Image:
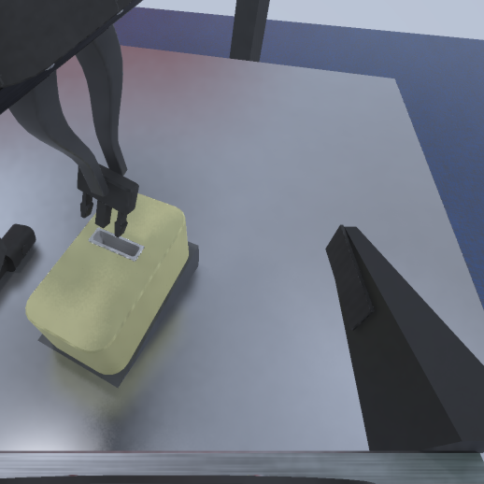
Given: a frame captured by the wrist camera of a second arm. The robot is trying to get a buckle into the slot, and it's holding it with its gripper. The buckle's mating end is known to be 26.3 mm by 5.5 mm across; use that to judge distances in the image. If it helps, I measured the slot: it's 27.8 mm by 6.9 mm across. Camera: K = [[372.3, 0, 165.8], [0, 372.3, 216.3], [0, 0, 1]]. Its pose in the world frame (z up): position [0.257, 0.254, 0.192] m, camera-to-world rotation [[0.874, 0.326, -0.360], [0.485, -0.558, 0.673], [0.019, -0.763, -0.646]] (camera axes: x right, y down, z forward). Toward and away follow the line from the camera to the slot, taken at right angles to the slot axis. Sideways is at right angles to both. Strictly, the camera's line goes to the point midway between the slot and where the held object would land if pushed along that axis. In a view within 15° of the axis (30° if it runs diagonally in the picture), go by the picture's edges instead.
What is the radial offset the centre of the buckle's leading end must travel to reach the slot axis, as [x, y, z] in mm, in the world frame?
[2.4, 1.8, 0.4]
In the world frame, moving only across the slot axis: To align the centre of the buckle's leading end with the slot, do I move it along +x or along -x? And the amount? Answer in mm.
2.4 mm +x
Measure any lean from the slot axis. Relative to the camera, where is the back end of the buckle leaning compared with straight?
Away from the camera
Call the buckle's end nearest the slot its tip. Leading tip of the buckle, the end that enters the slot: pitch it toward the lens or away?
Away
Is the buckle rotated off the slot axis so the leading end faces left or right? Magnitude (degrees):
21° left
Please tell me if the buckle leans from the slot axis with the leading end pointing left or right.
Left
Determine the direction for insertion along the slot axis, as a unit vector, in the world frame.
[0.00, 0.24, -0.97]
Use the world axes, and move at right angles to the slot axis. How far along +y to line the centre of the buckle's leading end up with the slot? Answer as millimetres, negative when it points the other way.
1.8
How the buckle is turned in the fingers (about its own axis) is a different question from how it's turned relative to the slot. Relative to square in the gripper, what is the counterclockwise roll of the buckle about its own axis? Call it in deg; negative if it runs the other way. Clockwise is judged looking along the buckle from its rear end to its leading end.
-1
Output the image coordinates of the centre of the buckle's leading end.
[102, 224]
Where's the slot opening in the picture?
[115, 243]
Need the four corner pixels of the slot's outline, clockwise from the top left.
[98, 229], [140, 247], [134, 257], [91, 239]
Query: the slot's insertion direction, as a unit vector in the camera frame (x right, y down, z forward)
[0.10, 0.61, 0.79]
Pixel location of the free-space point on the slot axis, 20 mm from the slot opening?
[107, 221]
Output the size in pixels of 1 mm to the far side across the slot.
1.5
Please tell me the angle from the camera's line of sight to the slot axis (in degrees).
36
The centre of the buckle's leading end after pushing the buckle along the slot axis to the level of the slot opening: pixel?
[110, 244]
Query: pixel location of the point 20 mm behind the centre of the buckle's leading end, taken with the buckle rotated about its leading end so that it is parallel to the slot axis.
[92, 198]
